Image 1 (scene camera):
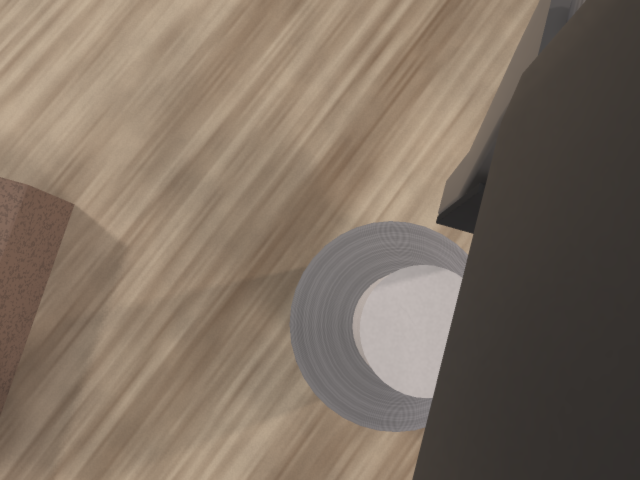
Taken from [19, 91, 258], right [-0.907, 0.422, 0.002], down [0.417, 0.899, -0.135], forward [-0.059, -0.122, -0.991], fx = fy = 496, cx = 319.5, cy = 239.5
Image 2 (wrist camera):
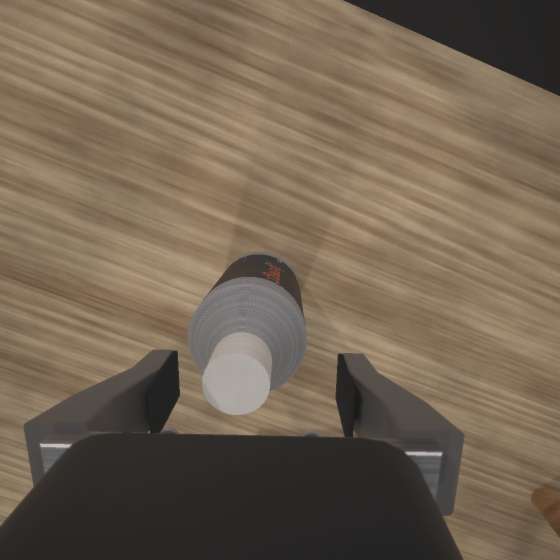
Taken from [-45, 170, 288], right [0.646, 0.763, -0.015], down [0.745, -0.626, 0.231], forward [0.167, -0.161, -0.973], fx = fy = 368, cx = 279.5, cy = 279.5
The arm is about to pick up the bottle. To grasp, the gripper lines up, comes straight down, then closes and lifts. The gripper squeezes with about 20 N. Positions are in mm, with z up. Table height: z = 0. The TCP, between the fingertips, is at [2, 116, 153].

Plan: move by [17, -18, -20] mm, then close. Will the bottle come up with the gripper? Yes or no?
No

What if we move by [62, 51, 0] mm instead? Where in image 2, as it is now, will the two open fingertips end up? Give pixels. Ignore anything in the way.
[373, 407] and [529, 410]

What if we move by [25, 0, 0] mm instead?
[220, 414] and [373, 418]

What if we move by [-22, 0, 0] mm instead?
[139, 332] and [300, 335]

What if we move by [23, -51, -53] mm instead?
[169, 408] and [279, 410]
